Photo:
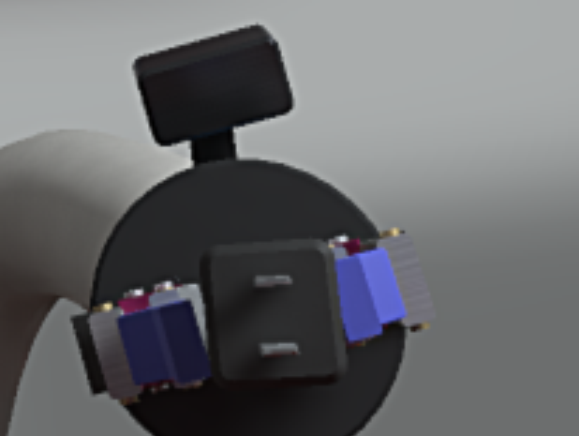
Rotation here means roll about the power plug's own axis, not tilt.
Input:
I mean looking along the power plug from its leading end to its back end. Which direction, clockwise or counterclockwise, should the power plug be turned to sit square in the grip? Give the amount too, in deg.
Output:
10 degrees counterclockwise

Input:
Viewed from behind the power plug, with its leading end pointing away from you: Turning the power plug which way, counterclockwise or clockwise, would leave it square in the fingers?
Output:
clockwise
